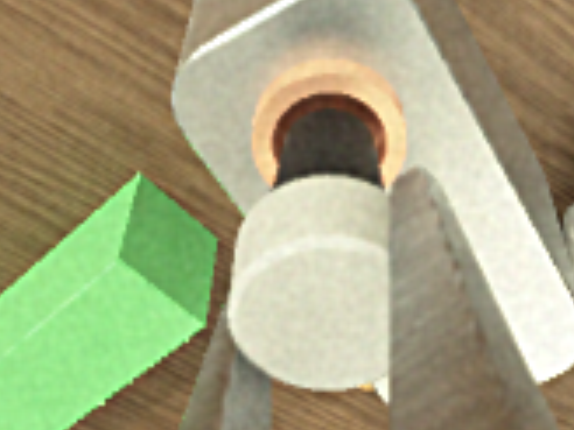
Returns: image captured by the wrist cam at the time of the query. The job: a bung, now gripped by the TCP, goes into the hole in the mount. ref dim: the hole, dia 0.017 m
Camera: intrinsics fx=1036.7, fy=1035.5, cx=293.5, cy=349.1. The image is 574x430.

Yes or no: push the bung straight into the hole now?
Yes. It's lined up and straight, so guide it straight in.
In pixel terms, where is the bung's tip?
(329, 150)
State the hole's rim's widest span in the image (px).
116 px
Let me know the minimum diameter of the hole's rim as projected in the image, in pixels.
101 px
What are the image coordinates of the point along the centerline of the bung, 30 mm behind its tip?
(328, 275)
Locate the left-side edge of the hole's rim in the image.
(271, 145)
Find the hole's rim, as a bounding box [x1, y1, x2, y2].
[271, 92, 387, 193]
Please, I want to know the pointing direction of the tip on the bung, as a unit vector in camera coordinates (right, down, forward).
[0.03, -0.66, 0.75]
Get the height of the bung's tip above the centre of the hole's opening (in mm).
1.6 mm
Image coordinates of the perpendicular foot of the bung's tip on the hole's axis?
(329, 150)
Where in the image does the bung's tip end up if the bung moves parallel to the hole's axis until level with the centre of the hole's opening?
(329, 145)
